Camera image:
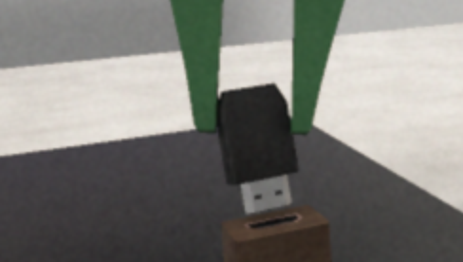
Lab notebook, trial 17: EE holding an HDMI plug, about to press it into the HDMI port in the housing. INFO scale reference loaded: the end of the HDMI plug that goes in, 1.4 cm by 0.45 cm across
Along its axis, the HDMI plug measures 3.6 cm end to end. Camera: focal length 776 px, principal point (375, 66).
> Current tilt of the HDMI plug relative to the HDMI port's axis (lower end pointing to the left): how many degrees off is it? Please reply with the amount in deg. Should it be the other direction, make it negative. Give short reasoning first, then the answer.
Lower end at (268, 209)
30 mm back along its center line: (251, 107)
If it were straight, that would be at (261, 108)
The difference has a component of 10.4 px to the left
At about 3.51 px/mm, that's 10.4 / 3.51 = 3.0 mm
Its back end leans asin(3.0 / 30) = 6° that way, so its lower end points to the right
Answer: -6
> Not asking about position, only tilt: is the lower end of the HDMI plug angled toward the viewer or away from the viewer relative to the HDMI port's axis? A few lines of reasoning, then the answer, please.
If it were straight, the HDMI plug would be seen about 71° from end-on
It's seen about 84° from end-on
Its back end leans 84 - 71 = 13° away from the viewer, so its lower end points toward the viewer
Answer: Toward
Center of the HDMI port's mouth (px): (274, 222)
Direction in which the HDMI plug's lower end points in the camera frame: [0.18, 0.98, -0.05]
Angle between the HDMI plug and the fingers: 15°
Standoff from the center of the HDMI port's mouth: 2.7 mm
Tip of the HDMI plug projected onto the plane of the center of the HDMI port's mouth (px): (269, 218)
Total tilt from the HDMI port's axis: 14°
